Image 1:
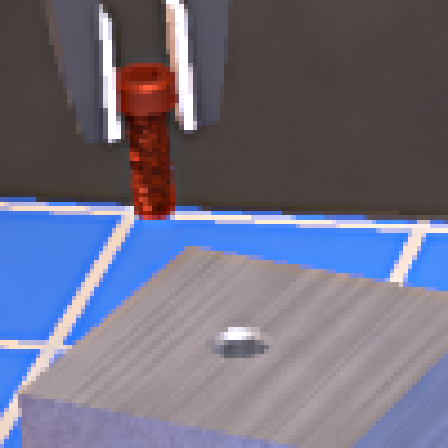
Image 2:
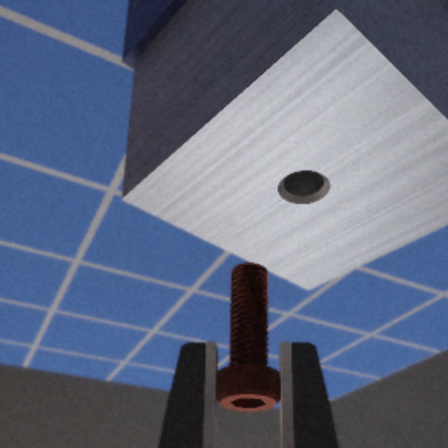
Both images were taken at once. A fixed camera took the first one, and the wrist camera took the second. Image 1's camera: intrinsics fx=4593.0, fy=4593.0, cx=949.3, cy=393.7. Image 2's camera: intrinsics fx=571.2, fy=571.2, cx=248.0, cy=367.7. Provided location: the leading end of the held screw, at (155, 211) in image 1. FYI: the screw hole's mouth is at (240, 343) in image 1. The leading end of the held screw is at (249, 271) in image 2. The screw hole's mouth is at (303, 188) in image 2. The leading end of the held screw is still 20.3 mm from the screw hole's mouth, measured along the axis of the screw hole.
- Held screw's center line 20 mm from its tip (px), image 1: (143, 84)
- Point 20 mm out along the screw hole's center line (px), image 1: (231, 219)
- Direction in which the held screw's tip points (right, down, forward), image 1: [0.00, 0.88, 0.47]
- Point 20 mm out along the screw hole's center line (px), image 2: (307, 287)
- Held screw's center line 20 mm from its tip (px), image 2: (248, 392)
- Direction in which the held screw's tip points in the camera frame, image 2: [0.01, -0.93, 0.36]
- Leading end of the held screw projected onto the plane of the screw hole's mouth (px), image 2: (249, 166)
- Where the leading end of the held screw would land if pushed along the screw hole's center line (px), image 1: (165, 337)

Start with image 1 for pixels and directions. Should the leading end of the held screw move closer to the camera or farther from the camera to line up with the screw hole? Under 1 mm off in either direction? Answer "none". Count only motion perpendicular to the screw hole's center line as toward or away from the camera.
Closer

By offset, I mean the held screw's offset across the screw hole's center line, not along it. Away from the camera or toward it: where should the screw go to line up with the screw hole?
Toward it
